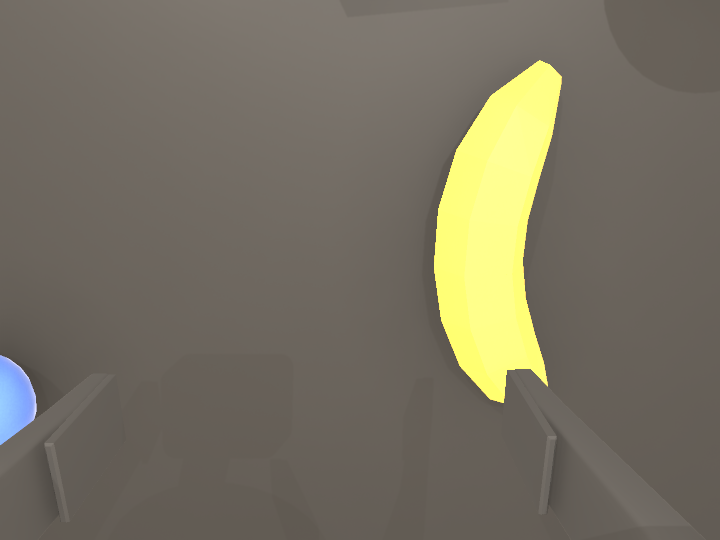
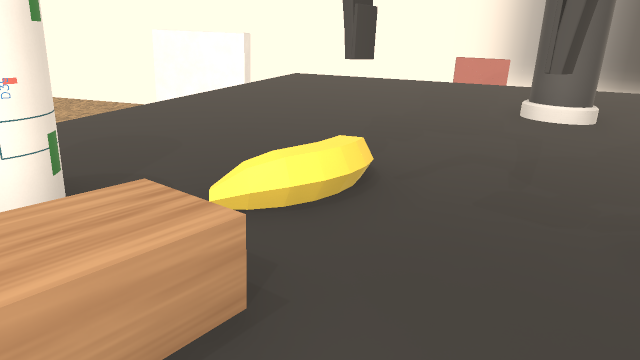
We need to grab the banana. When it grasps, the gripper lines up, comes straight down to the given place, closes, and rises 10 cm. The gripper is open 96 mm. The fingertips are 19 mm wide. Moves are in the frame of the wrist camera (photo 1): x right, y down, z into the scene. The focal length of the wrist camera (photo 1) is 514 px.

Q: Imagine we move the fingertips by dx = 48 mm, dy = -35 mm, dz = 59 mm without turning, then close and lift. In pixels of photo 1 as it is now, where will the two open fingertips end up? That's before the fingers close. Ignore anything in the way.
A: (328, 266) and (589, 264)

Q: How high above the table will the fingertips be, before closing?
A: 8 mm

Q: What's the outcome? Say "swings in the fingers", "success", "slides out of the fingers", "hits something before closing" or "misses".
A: success
